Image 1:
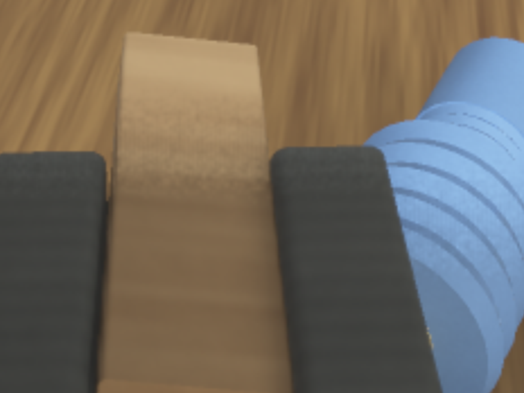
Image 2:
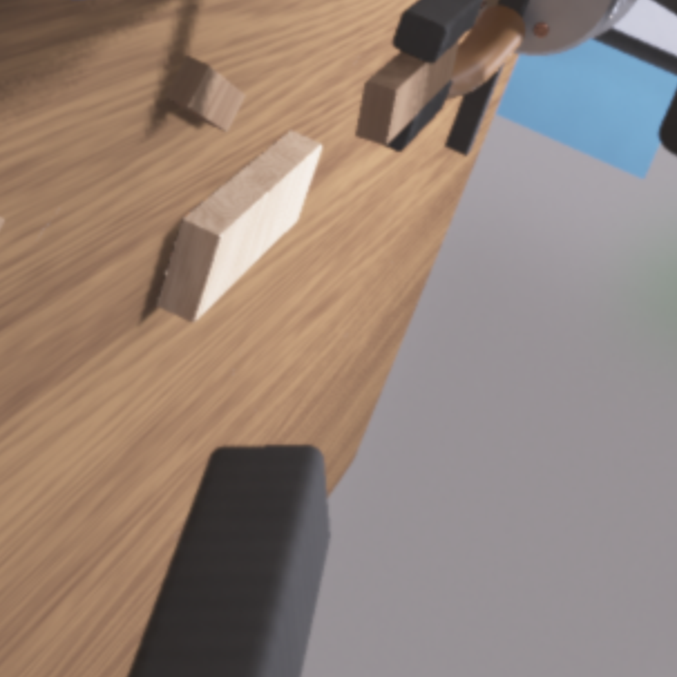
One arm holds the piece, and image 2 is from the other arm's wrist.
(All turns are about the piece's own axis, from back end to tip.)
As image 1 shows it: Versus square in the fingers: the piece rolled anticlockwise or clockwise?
clockwise
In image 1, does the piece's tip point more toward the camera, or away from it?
away
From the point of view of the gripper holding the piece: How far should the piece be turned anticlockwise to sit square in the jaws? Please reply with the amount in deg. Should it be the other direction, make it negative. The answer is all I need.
7.9
